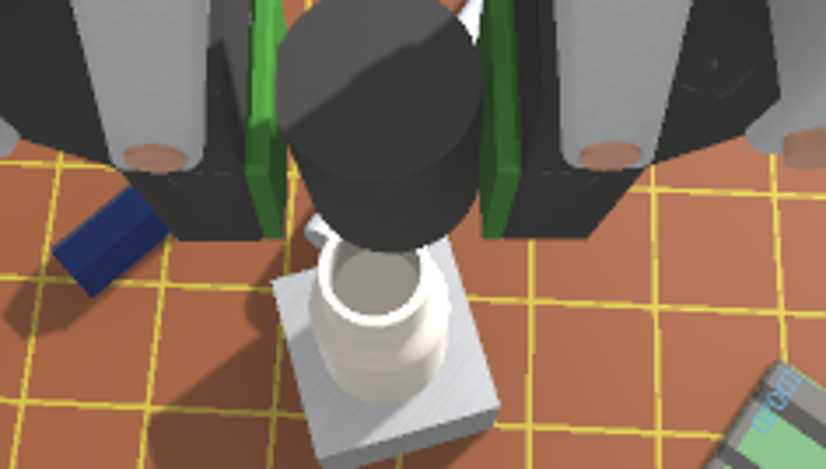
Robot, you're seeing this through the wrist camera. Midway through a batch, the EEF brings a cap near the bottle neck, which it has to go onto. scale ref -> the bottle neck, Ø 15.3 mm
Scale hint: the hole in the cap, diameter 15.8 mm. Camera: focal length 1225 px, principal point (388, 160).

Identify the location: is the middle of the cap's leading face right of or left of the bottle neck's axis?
Right
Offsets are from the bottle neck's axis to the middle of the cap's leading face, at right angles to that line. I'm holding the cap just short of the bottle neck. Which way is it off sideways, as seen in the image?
Right.
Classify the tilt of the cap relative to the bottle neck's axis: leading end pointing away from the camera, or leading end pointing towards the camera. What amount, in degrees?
1 degree away
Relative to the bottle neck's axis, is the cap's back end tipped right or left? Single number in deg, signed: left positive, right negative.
3
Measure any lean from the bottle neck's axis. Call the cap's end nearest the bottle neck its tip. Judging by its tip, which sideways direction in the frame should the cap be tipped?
Left
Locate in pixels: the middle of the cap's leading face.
(393, 168)
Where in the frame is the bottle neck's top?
(374, 270)
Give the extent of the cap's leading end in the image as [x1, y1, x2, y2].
[306, 88, 481, 253]
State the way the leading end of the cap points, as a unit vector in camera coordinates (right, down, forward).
[0.07, 0.33, 0.94]
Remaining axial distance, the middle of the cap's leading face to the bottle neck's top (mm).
35.2 mm
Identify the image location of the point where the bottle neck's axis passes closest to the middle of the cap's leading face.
(363, 181)
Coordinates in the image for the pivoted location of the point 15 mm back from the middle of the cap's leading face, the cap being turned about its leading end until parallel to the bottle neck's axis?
(390, 114)
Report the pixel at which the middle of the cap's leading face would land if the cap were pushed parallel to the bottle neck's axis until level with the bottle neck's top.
(398, 259)
